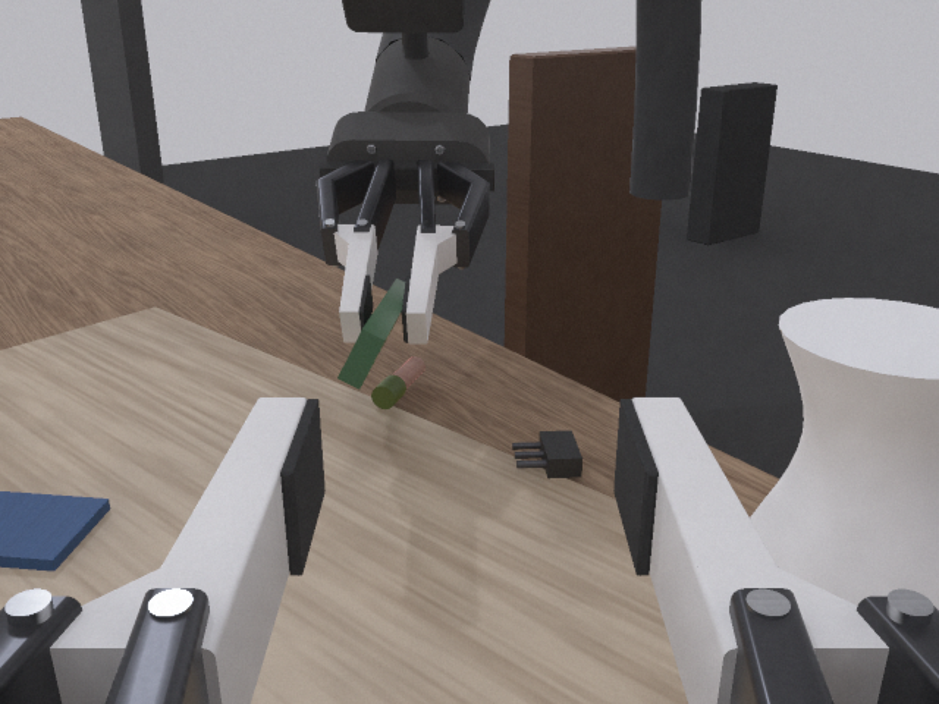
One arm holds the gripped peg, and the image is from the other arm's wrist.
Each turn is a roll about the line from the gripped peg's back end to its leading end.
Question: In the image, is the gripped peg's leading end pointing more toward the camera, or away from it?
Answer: toward

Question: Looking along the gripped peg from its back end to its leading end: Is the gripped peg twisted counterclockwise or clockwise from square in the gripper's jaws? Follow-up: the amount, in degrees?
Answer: counterclockwise, 27°
